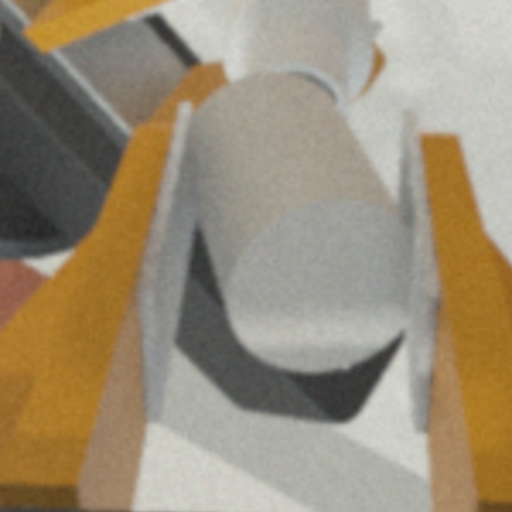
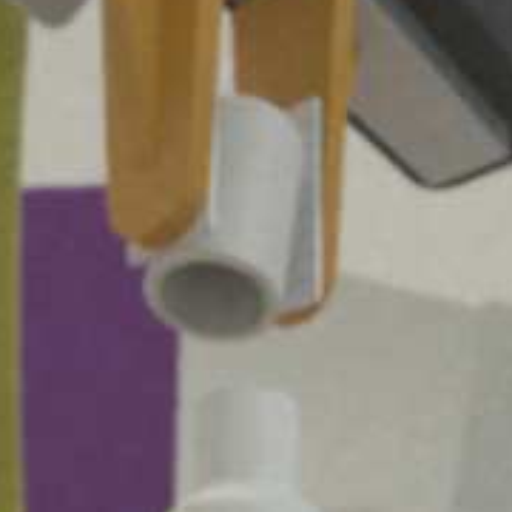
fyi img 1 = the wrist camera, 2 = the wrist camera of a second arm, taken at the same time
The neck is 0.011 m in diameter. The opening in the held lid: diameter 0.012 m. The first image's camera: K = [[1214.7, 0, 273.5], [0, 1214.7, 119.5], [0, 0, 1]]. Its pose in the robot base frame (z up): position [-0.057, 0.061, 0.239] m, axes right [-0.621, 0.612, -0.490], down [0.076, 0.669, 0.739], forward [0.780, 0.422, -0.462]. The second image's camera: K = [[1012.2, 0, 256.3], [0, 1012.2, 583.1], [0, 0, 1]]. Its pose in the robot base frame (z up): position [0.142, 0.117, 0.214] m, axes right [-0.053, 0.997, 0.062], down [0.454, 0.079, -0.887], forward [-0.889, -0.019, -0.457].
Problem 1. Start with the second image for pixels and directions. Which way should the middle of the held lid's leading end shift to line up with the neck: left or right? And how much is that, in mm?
Right, 4 mm
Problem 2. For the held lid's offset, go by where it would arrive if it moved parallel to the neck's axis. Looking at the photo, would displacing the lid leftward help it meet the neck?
No
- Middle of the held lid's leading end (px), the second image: (212, 300)
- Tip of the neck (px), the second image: (245, 405)
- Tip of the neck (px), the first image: (294, 112)
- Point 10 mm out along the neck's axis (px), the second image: (246, 319)
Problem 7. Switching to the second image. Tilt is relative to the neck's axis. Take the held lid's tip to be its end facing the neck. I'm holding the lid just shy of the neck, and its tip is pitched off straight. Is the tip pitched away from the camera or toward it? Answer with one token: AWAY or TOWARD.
TOWARD
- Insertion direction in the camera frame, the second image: [0.00, 0.98, -0.20]
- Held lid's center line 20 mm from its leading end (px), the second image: (237, 166)
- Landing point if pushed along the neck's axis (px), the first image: (270, 85)
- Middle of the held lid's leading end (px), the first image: (264, 147)
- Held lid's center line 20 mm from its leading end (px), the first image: (318, 267)
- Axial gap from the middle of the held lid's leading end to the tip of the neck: 12 mm
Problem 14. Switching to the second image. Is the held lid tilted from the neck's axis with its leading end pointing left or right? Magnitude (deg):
Left, 8°
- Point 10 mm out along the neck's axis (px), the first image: (291, 162)
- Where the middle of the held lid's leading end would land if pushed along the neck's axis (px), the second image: (210, 405)
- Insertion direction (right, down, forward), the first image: [0.04, -0.48, 0.88]
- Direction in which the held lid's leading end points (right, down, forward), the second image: [-0.13, 0.90, -0.41]
